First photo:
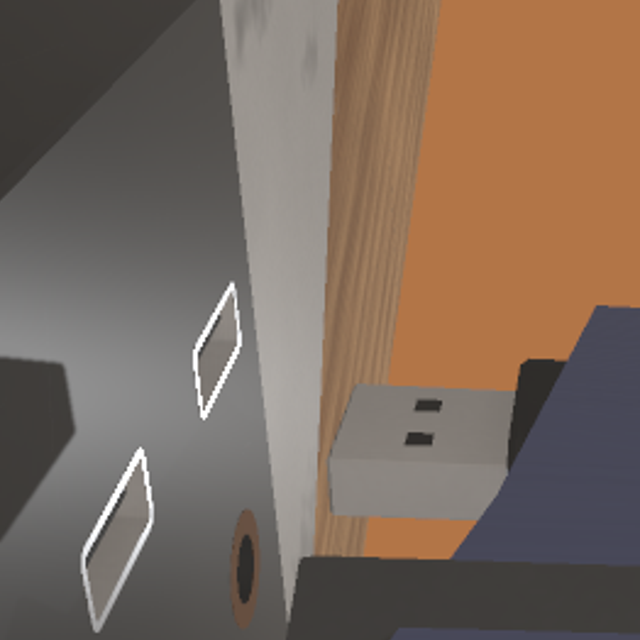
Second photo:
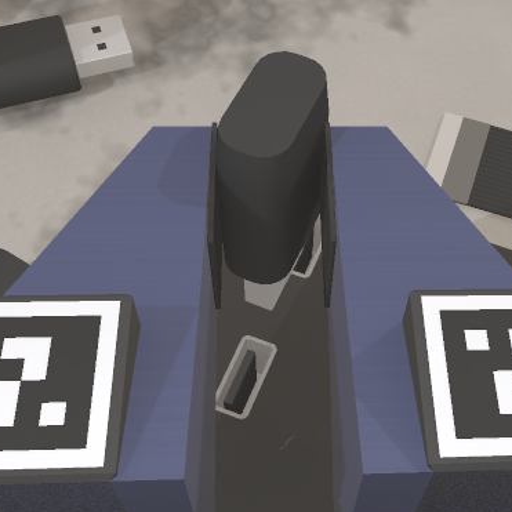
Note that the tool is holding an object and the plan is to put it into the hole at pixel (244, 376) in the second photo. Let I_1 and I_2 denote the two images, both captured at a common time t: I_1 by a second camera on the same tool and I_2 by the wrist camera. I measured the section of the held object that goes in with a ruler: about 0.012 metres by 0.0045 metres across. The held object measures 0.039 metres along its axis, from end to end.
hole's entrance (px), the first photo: (119, 536)
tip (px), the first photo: (342, 447)
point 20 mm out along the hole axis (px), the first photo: (444, 547)
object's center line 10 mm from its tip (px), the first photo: (486, 453)
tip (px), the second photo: (274, 274)
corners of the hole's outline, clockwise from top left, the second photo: (246, 338), (273, 348), (243, 415), (214, 405)
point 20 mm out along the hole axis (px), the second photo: (240, 316)
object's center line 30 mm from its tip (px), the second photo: (273, 151)
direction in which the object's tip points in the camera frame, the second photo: [-0.06, 0.55, 0.83]
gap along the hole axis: 11.7 mm
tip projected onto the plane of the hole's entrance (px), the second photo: (274, 311)
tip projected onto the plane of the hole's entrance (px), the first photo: (169, 439)

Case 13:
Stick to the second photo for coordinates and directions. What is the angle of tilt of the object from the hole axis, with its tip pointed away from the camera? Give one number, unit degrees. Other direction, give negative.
0.0

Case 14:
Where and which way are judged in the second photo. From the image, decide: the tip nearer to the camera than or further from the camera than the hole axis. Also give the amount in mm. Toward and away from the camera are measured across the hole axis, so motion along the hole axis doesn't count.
further, 11.3 mm

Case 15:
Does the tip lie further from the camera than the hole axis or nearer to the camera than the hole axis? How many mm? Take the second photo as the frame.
further, 11.3 mm

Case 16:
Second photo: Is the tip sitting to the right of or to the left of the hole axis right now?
right

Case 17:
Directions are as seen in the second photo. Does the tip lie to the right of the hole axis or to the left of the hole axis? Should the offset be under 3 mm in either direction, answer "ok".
right

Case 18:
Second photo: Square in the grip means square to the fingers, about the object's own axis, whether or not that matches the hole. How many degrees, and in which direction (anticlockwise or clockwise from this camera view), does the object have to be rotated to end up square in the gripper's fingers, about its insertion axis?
24.7°, anticlockwise

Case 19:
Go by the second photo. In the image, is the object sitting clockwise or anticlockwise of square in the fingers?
clockwise
